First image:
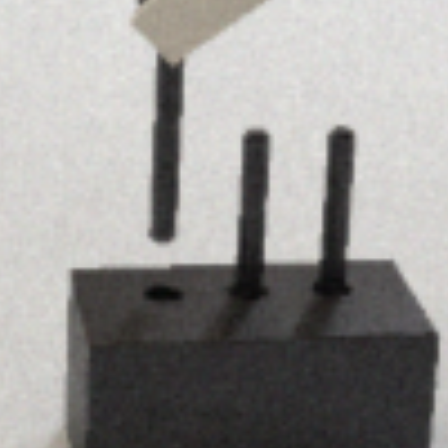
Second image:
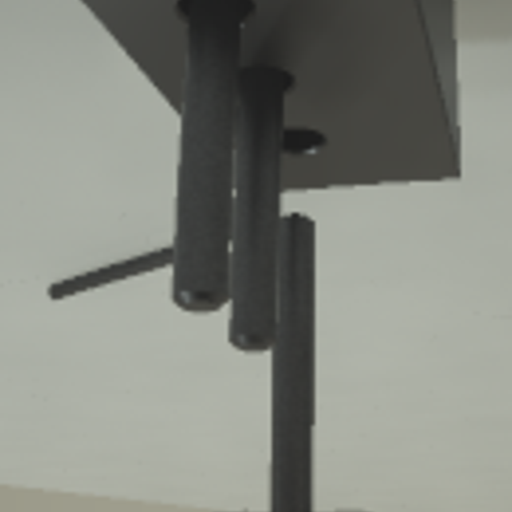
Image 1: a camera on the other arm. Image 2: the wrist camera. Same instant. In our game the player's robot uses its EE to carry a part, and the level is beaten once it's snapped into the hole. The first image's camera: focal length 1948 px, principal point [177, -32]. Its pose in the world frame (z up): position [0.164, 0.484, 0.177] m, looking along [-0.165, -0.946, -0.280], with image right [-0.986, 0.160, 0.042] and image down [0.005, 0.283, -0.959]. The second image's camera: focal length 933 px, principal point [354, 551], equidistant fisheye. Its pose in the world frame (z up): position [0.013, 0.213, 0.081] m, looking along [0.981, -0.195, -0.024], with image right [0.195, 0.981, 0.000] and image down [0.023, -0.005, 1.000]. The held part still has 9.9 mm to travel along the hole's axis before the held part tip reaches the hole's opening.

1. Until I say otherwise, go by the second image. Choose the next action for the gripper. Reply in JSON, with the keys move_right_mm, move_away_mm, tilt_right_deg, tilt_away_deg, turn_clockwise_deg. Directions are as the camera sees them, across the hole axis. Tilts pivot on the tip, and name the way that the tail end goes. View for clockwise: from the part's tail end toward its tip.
{"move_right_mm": 0.0, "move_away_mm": -0.6, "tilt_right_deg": 0, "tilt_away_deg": 0, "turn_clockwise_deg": 0}
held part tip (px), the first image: [162, 239]
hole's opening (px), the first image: [163, 293]
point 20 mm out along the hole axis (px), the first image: [168, 184]
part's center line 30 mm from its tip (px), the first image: [170, 71]
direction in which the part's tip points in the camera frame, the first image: [-0.04, 0.96, 0.28]
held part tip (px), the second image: [295, 218]
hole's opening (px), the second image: [296, 141]
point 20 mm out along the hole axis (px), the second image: [293, 299]
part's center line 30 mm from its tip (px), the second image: [292, 474]
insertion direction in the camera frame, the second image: [0.00, -1.00, 0.02]
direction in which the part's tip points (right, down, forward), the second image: [0.00, -1.00, 0.02]
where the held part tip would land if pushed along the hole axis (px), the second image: [296, 144]
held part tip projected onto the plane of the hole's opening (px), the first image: [160, 292]
